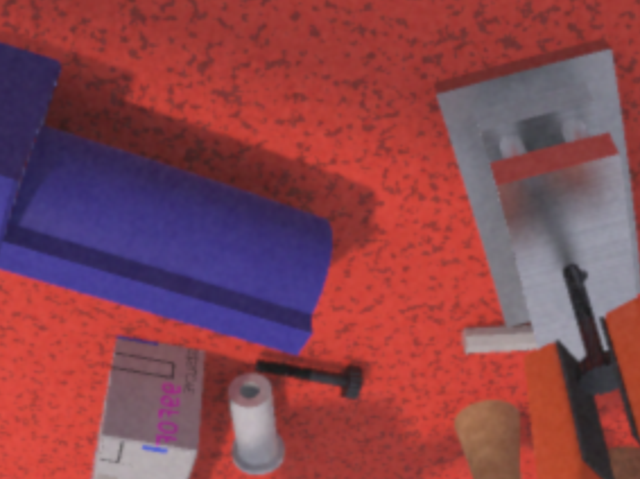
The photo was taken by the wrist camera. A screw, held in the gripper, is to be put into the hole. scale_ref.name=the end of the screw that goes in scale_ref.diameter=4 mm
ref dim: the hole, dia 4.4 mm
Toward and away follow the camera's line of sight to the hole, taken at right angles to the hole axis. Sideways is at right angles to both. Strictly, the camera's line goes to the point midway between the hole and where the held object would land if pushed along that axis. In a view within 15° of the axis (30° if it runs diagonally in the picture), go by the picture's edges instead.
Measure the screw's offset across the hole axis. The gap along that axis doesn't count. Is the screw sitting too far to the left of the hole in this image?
Yes

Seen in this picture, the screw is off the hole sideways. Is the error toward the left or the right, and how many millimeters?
Toward the left, 1 mm

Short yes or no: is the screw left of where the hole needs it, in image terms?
Yes

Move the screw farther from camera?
Yes

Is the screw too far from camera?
No
